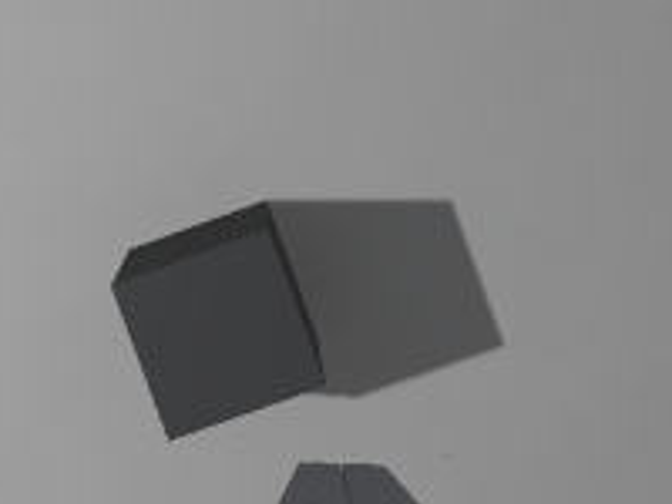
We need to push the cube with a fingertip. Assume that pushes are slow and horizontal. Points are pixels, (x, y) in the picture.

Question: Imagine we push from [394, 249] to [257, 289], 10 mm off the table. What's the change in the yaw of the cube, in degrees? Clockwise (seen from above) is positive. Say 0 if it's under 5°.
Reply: 0
